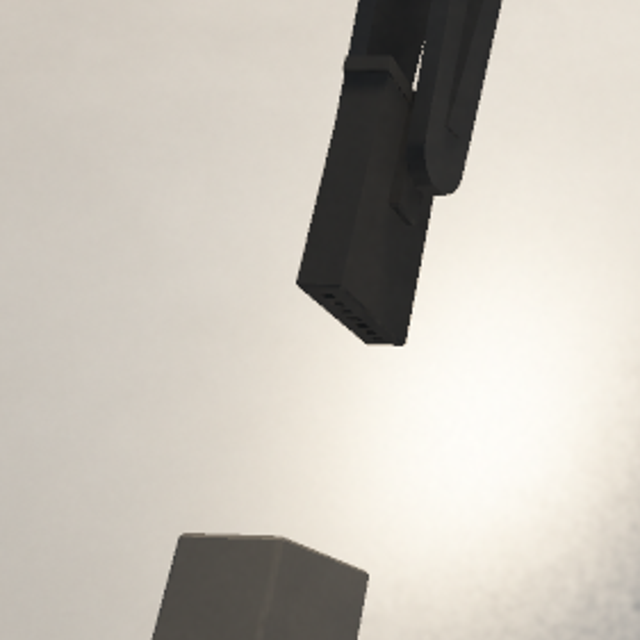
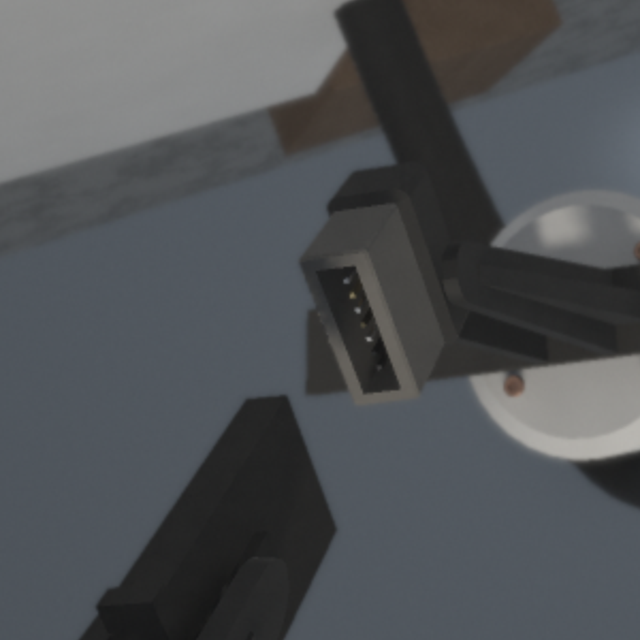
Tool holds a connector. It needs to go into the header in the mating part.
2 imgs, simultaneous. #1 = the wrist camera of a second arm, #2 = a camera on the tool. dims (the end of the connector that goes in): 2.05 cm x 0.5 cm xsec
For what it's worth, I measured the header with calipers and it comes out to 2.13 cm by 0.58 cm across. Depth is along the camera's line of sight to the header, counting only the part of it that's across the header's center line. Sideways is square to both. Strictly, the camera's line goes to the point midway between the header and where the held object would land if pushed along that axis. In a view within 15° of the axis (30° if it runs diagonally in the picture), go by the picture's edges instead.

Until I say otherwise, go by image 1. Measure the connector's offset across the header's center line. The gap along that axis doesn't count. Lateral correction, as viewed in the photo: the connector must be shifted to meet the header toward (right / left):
Left
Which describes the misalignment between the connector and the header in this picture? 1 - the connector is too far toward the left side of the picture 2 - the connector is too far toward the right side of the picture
2
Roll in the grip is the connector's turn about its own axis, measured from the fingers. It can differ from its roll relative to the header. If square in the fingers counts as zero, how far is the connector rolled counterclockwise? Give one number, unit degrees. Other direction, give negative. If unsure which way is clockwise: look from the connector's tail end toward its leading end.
10
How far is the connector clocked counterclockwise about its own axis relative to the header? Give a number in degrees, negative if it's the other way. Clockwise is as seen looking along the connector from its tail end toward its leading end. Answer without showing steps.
-2
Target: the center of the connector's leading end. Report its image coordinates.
x=353, y=318
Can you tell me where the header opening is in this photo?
x=283, y=553
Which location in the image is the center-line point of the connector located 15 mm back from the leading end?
x=379, y=199
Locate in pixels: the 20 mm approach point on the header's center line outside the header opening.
x=325, y=366
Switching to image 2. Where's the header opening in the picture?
x=359, y=331
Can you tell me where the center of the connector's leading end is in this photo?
x=294, y=464
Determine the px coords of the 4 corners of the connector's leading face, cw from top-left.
x=247, y=396, x=288, y=392, x=338, y=527, x=299, y=530
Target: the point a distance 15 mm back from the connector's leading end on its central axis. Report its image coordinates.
x=233, y=569
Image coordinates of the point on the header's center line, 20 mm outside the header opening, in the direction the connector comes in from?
x=300, y=432
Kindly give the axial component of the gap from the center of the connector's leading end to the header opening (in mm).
25.8
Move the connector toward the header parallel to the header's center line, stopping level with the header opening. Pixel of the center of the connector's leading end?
x=372, y=328
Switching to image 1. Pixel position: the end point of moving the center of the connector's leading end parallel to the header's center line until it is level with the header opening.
x=303, y=555
